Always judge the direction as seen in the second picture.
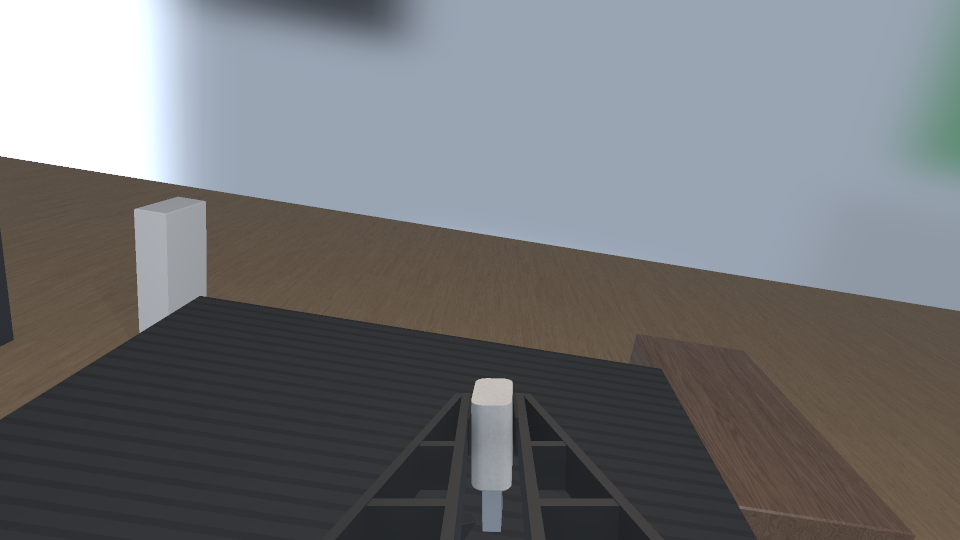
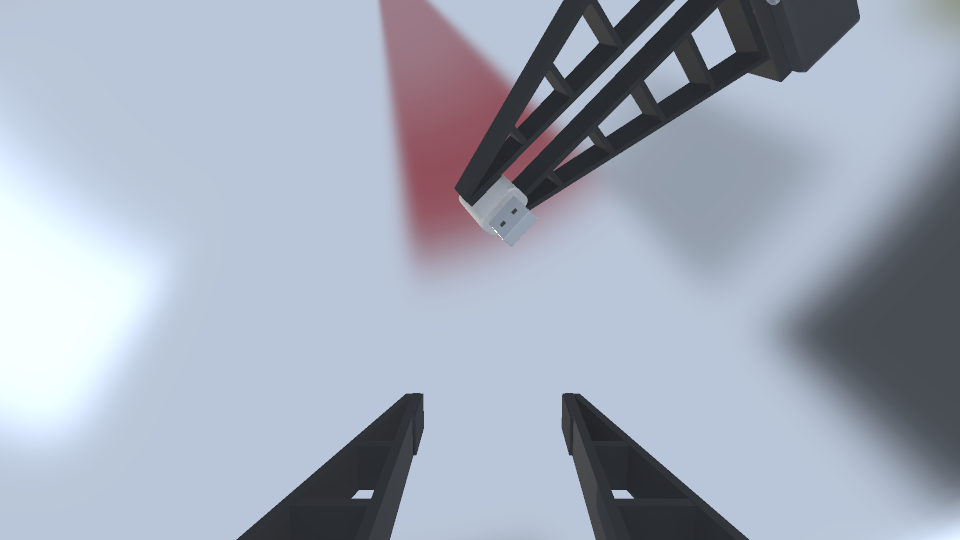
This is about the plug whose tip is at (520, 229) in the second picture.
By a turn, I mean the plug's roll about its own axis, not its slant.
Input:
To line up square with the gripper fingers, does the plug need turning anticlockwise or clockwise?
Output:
Clockwise

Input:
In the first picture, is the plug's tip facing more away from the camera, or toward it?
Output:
Away

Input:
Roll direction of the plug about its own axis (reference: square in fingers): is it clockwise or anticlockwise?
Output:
Anticlockwise
